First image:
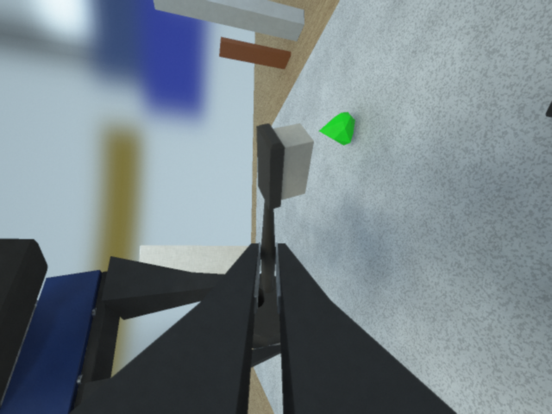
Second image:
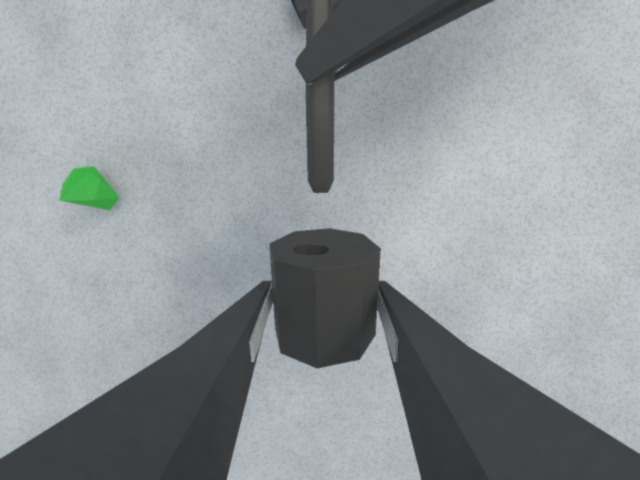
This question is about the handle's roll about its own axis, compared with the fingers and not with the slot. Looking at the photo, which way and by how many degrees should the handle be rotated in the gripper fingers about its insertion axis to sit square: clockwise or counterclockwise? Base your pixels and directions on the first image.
clockwise, 21°
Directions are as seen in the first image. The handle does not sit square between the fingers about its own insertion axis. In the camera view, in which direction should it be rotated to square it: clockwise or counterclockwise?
Clockwise
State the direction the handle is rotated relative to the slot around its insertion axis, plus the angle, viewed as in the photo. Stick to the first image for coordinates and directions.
counterclockwise, 16°
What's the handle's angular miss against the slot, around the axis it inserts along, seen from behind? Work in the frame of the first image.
16 degrees counterclockwise
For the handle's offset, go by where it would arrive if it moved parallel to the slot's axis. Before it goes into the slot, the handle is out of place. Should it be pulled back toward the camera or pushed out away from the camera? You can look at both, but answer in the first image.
Pushed out
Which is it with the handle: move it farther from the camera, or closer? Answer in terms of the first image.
Move it farther from the camera, 2.4 mm.
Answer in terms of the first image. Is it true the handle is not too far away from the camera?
Yes
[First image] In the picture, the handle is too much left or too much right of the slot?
Too much right
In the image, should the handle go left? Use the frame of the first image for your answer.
Yes
